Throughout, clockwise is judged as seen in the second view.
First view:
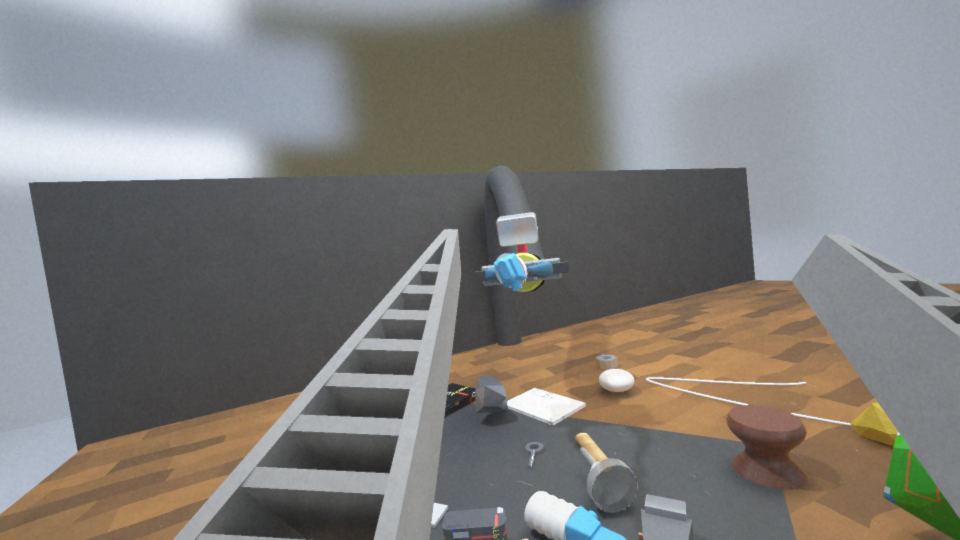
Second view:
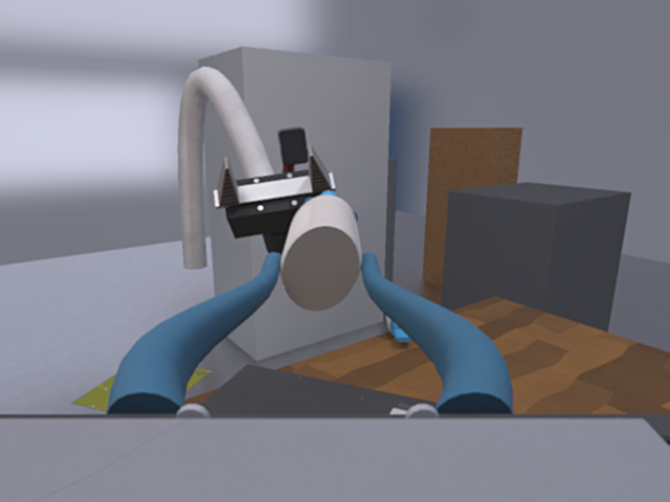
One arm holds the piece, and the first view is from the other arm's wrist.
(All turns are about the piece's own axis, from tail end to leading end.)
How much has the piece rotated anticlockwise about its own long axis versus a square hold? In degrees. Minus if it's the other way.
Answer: -19

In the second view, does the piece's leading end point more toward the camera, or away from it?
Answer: Away
